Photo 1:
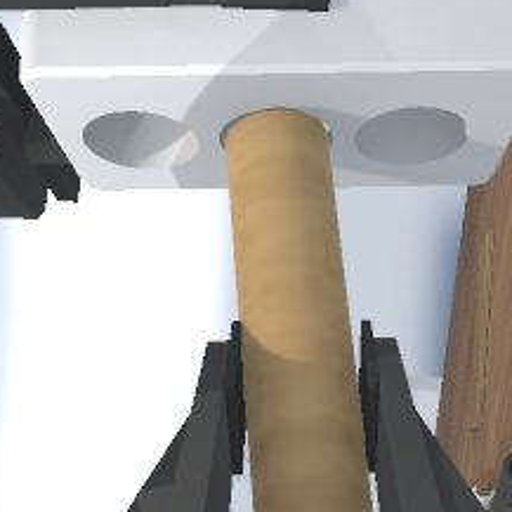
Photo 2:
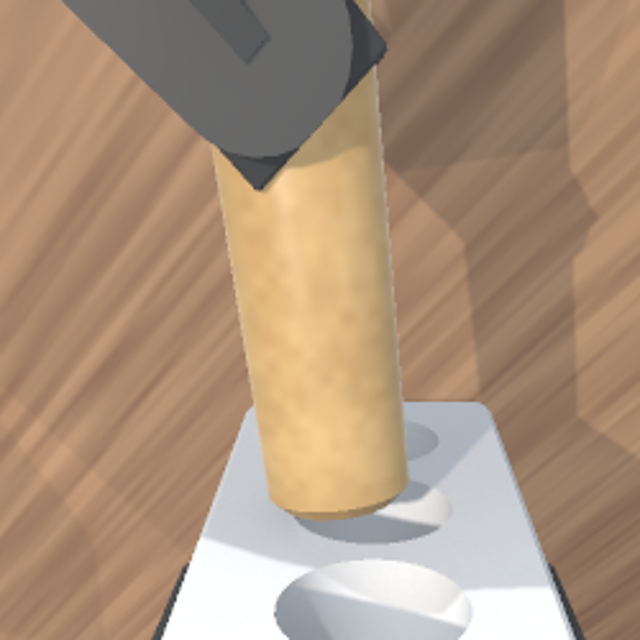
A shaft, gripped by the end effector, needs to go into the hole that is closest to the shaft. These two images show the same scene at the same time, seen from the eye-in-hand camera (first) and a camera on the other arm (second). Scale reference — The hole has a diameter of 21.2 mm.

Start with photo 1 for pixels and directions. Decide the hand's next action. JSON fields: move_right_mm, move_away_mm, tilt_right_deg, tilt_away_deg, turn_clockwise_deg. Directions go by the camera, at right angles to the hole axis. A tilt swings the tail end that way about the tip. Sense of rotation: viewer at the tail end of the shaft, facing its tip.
{"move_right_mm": 0.1, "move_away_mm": 4.2, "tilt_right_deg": -4, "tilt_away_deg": 6, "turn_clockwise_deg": 0}

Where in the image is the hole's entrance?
(276, 140)

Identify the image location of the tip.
(276, 133)

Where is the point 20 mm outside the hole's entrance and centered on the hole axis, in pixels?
(277, 241)

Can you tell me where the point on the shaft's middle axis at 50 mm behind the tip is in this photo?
(302, 398)

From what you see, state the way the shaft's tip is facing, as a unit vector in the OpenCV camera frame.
[-0.10, -0.95, 0.29]

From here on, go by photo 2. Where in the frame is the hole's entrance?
(372, 507)

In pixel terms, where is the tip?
(340, 499)

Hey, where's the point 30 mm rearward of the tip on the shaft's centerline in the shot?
(310, 254)

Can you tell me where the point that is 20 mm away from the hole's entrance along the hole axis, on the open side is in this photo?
(372, 355)

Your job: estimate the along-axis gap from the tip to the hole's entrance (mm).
1 mm

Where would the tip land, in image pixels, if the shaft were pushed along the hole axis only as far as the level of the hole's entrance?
(340, 506)

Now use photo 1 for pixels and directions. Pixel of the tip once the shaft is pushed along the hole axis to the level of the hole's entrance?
(275, 128)

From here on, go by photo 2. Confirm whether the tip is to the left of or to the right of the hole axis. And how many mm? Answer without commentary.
left, 4 mm

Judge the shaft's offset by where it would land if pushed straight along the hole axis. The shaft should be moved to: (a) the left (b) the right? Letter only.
b

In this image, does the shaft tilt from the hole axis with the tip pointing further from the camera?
no

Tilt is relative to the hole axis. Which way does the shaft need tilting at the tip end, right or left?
Left

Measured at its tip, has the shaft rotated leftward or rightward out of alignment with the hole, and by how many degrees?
Rightward, 5.7°
